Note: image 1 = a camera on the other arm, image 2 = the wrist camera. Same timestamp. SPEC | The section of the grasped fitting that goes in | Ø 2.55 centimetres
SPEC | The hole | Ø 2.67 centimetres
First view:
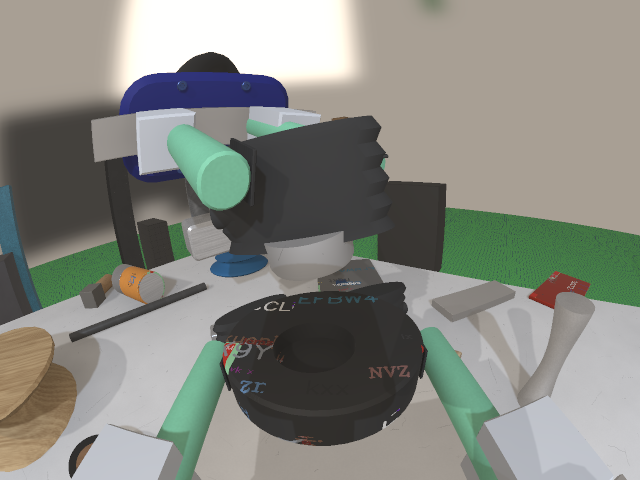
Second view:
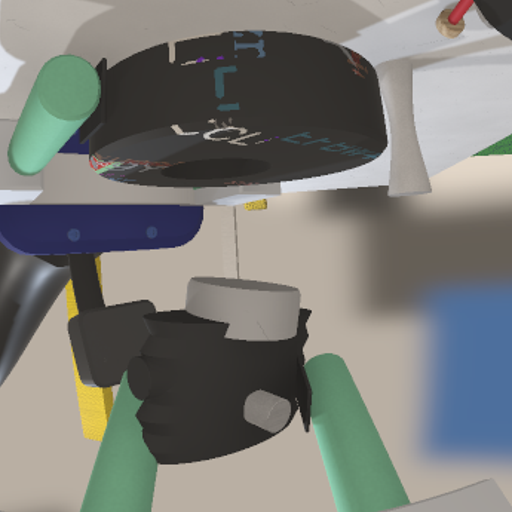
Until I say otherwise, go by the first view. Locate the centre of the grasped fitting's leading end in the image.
(312, 259)
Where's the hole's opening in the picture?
(314, 344)
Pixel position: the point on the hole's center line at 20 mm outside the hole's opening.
(309, 289)
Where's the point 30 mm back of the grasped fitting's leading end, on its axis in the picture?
(289, 159)
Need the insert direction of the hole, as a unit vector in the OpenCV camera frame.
[0.06, 0.96, 0.27]
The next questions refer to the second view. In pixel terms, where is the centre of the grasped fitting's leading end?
(244, 283)
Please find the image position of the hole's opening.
(216, 170)
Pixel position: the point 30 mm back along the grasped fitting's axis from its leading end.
(230, 407)
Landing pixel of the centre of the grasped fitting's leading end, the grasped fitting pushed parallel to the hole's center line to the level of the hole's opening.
(237, 165)
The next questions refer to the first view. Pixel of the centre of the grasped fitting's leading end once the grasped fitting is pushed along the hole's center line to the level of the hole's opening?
(317, 333)
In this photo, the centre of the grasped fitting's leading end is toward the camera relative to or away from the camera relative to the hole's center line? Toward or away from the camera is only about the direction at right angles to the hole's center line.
away
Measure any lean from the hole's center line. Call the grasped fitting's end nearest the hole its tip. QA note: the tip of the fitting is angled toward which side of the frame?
Right
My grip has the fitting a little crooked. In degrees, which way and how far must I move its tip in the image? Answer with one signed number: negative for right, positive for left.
8°
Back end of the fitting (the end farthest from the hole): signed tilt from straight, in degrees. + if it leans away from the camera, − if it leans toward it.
-5°
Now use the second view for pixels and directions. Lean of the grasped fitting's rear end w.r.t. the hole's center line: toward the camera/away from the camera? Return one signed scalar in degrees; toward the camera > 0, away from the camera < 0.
1
